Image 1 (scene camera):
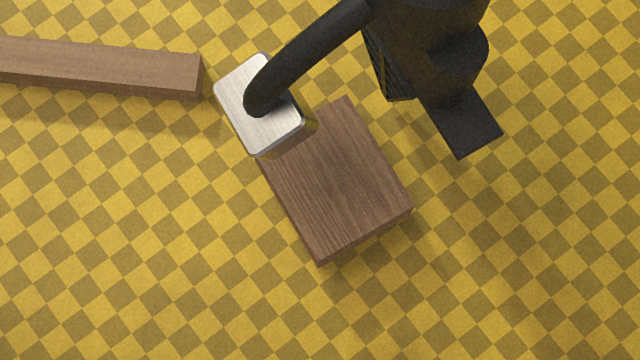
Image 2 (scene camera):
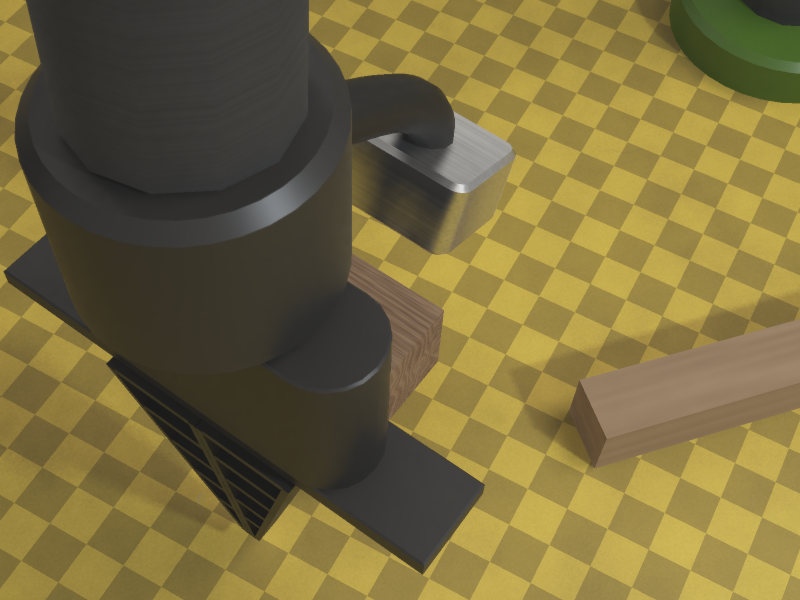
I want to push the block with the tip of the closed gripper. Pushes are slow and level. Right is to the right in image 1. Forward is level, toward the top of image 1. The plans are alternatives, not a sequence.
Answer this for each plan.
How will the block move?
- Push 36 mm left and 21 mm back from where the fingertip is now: It slides, and turns counterclockwise by about 20° (seen from above).
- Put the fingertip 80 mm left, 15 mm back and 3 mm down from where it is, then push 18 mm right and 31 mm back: It slides, and turns counterclockwise by about 15° (seen from above).
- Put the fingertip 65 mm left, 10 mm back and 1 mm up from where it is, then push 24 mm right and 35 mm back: It slides along with almost no turn.
